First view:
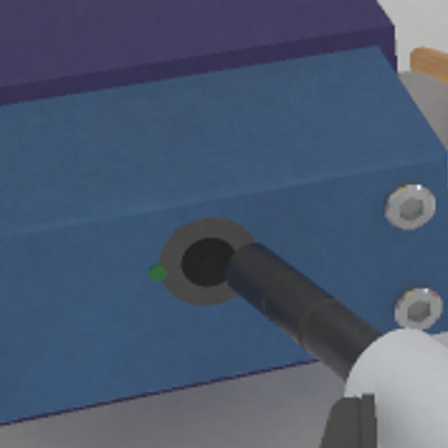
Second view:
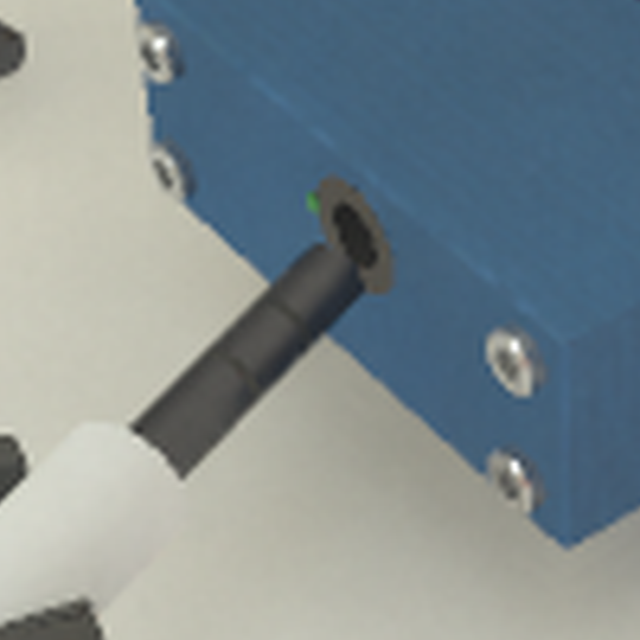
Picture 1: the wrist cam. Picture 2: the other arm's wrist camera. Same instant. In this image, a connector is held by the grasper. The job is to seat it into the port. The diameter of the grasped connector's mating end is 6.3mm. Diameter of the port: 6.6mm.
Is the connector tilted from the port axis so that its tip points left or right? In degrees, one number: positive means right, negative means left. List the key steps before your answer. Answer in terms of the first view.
Tip at (245, 265)
30 mm back along its center line: (393, 380)
If it were straight, that would be at (296, 409)
The difference has a component of 102.1 px right
At about 9.97 px/mm, that's 102.1 / 9.97 = 10.2 mm
Its back end leans asin(10.2 / 30) = 20° that way, so its tip points left
Answer: -20
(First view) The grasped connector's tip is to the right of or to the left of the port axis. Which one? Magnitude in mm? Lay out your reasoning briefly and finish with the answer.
Tip at (245, 265), port at (209, 262)
Gap along the axis ≈ 4.3 mm
Pushed straight in, it lands at (239, 247)
Its miss has a component of 33.3 px right
Scale that way ≈ 8.58 px/mm
Offset = 33.3 / 8.58 = 3.9 mm
Answer: Right, 3.9 mm
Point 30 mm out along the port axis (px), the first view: (253, 403)
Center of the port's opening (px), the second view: (355, 236)
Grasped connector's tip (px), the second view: (340, 267)
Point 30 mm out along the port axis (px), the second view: (63, 379)
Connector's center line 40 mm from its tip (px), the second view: (51, 558)
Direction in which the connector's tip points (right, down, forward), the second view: [0.46, -0.58, 0.67]
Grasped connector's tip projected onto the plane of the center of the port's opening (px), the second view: (379, 247)
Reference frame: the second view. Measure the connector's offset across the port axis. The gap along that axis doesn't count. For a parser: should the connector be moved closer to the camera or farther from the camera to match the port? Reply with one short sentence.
It should be moved farther from the camera.
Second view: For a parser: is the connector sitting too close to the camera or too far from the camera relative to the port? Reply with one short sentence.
It is too close to the camera.
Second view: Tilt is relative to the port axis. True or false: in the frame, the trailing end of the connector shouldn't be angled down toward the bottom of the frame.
True
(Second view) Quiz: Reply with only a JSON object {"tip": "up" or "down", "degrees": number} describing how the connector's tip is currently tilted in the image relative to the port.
{"tip": "up", "degrees": 15}
